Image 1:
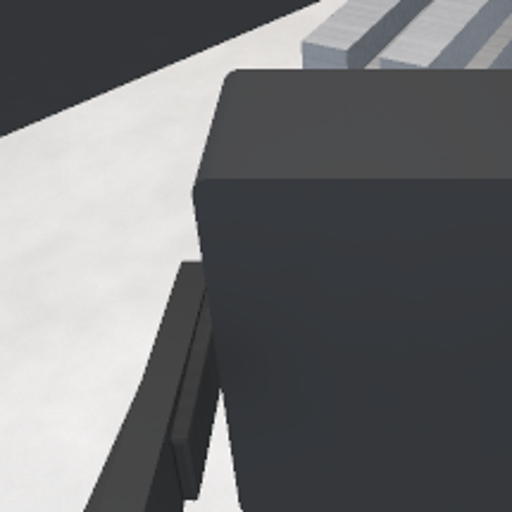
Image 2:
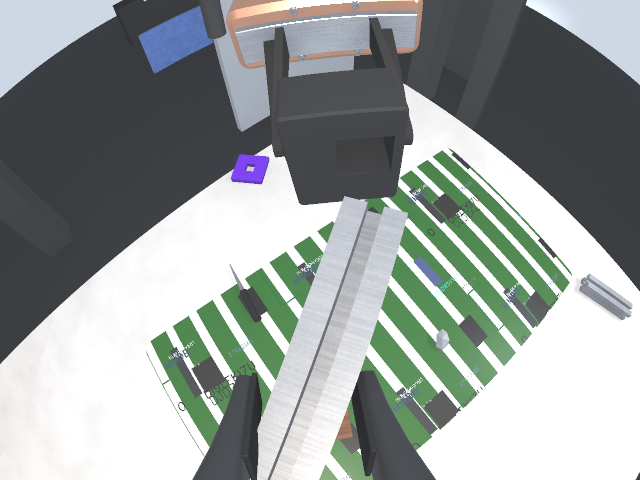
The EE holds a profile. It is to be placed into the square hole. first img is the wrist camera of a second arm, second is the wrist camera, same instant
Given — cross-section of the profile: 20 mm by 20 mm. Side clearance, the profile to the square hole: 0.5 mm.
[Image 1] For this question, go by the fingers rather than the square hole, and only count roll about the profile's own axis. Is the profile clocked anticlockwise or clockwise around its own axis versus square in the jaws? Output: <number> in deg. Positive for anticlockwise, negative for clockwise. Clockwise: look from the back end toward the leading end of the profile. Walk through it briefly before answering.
Across its leading end, its midline runs from [304, 100] to [426, 128]
Square in the fingers, that would run from [305, 110] to [425, 118]
So it's rolled about 10° anticlockwise
So: +10
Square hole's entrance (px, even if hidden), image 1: [354, 223]
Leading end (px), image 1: [364, 114]
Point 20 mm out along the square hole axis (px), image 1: [362, 137]
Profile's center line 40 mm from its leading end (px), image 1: [463, 9]
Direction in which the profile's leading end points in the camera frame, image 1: [-0.39, 0.50, -0.77]
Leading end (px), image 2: [374, 218]
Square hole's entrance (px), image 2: [364, 157]
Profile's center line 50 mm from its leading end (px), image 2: [324, 369]
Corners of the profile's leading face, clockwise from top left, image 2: [344, 196], [408, 212], [400, 239], [346, 224]
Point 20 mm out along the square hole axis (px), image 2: [372, 203]
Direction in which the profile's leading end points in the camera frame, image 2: [0.34, -0.88, 0.33]
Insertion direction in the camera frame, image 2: [-0.05, -0.90, 0.43]
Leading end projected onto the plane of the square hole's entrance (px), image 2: [364, 157]
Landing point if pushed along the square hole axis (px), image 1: [354, 223]
